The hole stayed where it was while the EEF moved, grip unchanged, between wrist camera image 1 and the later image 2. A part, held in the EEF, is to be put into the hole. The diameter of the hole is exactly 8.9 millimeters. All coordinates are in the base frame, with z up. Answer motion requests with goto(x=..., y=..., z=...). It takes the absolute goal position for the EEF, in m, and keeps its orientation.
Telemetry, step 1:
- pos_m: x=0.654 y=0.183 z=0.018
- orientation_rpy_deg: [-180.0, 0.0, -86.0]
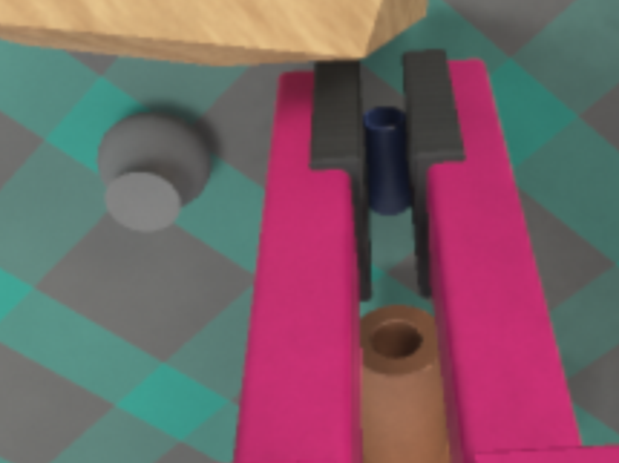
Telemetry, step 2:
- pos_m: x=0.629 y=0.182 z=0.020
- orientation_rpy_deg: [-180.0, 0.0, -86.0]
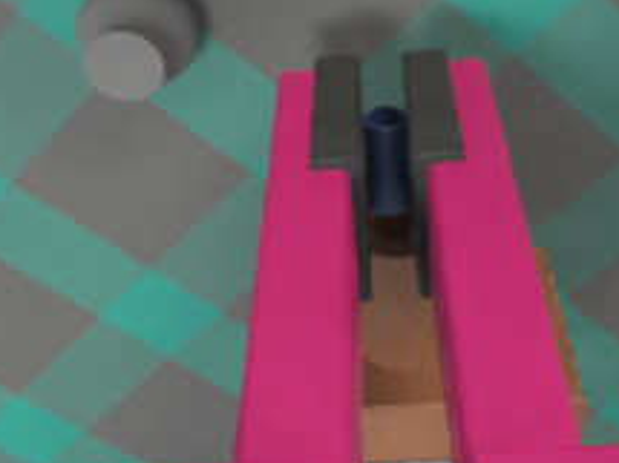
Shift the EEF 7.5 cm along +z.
goto(x=0.629, y=0.182, z=0.095)
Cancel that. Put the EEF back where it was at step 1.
goto(x=0.654, y=0.183, z=0.018)
